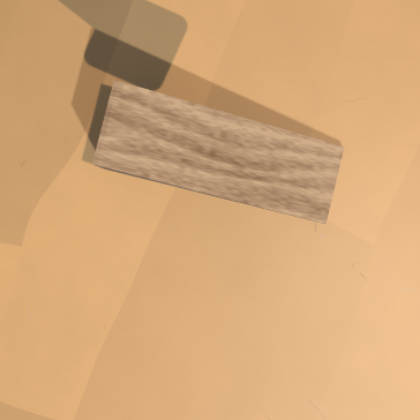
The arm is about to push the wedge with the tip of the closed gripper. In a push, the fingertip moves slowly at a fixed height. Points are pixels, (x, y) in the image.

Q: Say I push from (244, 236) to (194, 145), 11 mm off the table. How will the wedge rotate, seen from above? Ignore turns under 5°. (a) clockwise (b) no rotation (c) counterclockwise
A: c
